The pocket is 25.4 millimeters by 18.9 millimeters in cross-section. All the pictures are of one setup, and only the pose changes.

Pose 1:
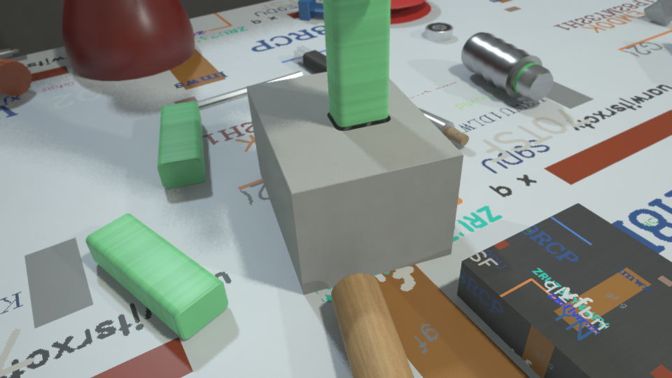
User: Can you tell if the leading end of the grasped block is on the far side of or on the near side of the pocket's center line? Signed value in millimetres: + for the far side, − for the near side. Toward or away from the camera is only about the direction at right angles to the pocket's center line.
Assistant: 0
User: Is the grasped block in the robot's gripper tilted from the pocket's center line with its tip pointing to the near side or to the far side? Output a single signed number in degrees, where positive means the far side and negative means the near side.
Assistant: 0
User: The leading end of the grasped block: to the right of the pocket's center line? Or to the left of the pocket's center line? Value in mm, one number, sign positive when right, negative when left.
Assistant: 0

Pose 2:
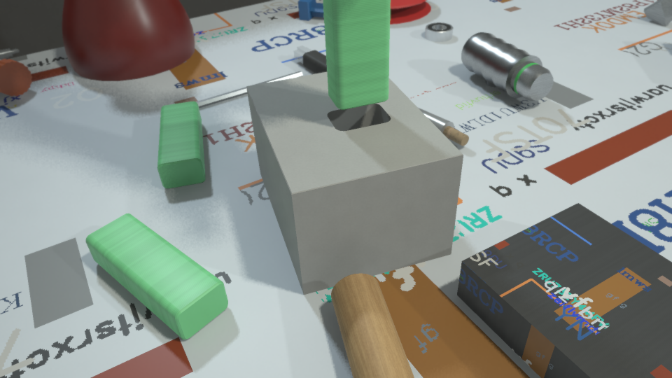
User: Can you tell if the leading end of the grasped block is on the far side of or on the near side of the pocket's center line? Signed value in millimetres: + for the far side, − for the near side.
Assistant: 0
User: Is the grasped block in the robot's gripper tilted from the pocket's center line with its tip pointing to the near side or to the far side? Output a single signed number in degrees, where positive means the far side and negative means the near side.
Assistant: 0
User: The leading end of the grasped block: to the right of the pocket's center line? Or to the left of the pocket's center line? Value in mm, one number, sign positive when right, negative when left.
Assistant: 0
